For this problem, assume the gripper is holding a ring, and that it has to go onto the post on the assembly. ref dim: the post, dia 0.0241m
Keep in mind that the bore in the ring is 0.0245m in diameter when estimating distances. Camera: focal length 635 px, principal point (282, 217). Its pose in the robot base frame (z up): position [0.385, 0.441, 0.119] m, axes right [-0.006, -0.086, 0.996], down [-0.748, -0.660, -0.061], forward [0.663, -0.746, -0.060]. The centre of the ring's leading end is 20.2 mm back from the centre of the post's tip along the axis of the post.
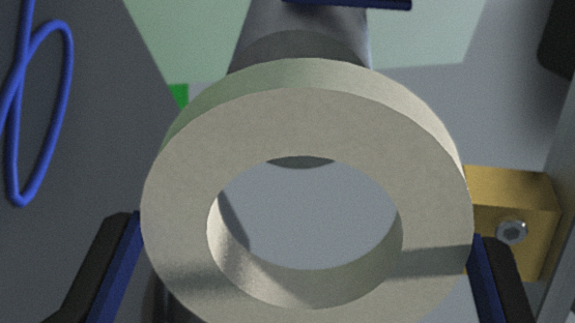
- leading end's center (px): (306, 201)
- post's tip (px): (297, 104)
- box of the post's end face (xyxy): [222, 29, 375, 169]
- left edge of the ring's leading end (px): (155, 188)
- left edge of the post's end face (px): (221, 98)
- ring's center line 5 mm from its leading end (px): (305, 224)
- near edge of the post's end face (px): (303, 29)
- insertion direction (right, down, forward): [0.07, -0.60, 0.80]
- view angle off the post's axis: 27°
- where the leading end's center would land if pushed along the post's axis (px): (311, 129)
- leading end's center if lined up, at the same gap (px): (290, 174)

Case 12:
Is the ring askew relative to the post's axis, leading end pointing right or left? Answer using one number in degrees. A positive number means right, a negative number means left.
0

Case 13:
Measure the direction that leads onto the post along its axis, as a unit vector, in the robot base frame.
[0.98, -0.21, 0.06]

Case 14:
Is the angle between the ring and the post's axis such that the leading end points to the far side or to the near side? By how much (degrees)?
0°

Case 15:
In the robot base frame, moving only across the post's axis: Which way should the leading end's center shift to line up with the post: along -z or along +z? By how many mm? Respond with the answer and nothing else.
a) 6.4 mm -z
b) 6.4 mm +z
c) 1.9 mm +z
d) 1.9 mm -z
d

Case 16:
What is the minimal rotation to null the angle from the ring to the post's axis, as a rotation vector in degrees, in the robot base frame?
[0, 0, 0]

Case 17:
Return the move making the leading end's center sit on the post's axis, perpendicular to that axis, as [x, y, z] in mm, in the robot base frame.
[1.0, 4.4, -1.9]

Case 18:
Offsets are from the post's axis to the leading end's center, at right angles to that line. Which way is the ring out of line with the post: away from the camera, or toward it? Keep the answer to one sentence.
It is out of line away from the camera.

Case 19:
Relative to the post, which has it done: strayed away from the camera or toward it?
away
